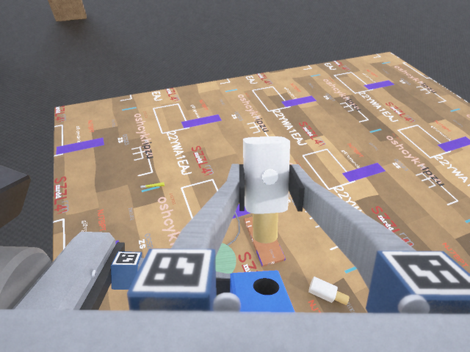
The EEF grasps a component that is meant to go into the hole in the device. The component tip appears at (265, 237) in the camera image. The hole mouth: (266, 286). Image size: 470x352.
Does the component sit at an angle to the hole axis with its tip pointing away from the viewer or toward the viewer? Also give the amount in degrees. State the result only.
0°

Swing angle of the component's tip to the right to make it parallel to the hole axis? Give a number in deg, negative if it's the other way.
-2

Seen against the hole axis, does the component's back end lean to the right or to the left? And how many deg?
left, 2°
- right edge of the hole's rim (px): (279, 287)
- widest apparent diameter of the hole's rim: 26 px
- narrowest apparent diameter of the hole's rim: 17 px
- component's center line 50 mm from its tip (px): (265, 151)
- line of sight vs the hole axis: 52°
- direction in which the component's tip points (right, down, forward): [0.02, 0.96, 0.29]
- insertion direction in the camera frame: [-0.01, 0.96, 0.29]
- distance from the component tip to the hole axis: 2.1 mm
